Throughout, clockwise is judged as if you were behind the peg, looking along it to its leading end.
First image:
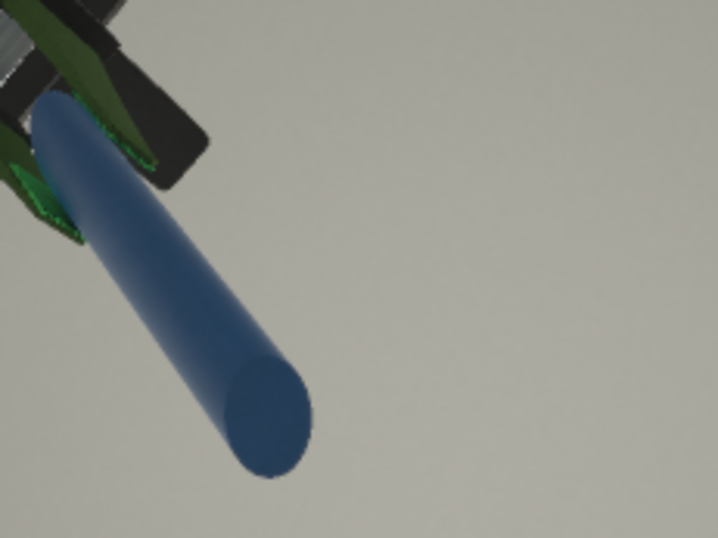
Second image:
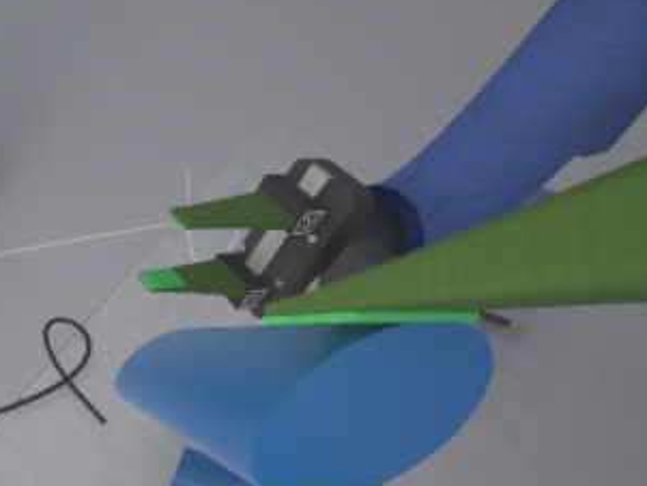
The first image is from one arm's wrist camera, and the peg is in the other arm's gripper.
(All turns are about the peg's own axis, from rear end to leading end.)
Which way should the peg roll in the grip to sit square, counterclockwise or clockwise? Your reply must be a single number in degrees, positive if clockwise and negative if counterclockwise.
+31
